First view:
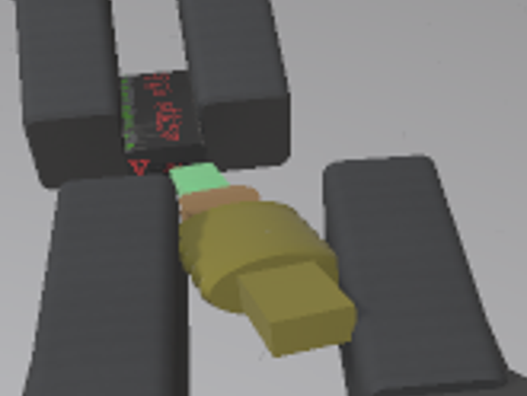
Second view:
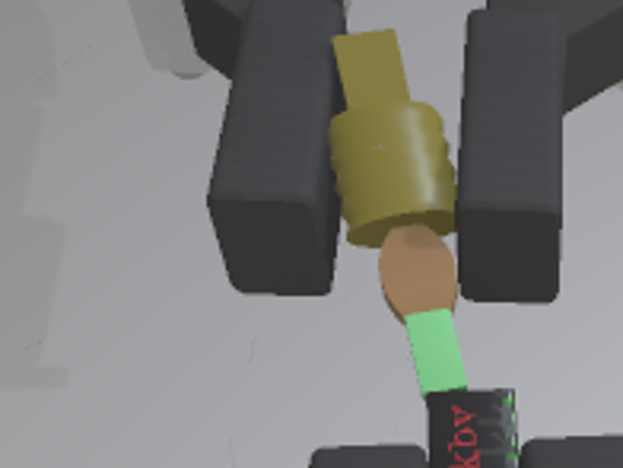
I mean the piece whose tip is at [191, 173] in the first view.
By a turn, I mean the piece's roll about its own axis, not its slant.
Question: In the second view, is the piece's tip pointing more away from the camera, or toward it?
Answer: Toward
